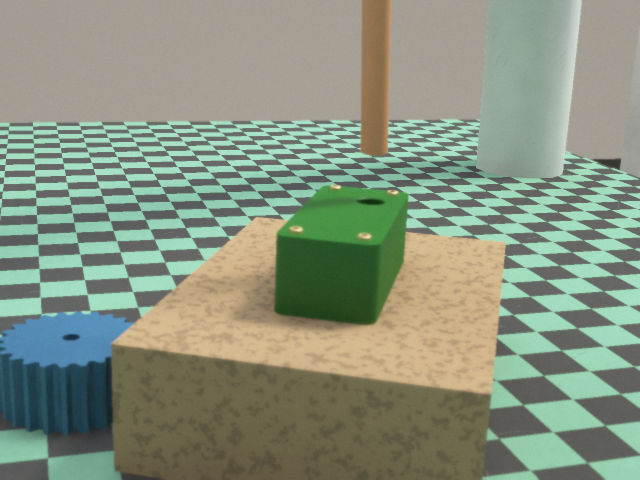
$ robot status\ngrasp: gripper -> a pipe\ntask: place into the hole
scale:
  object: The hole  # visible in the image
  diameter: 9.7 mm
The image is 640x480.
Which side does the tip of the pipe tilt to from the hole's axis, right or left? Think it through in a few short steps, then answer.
Tip at [374, 151]
30 mm back along its center line: [375, 64]
If it were straight, that would be at [379, 62]
The difference has a component of 3.8 px left
At about 3.02 px/mm, that's 3.8 / 3.02 = 1.3 mm
Its rear end leans asin(1.3 / 30) = 2° that way, so its tip points right
Final answer: Right
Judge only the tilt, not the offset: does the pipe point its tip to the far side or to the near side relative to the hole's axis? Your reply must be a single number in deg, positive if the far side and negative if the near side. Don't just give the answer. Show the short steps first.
If it were straight, the pipe would be seen about 79° from end-on
It's seen about 73° from end-on
Its rear end leans 79 - 73 = 6° to the near side, so its tip points to the far side
Final answer: +6
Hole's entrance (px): [370, 201]
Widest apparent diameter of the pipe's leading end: 27 px
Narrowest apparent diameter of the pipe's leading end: 8 px
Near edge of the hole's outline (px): [370, 204]
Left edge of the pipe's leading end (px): [360, 151]
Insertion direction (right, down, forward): [-0.04, 0.96, 0.29]
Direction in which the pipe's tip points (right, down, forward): [0.01, 0.92, 0.38]
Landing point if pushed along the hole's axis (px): [371, 198]
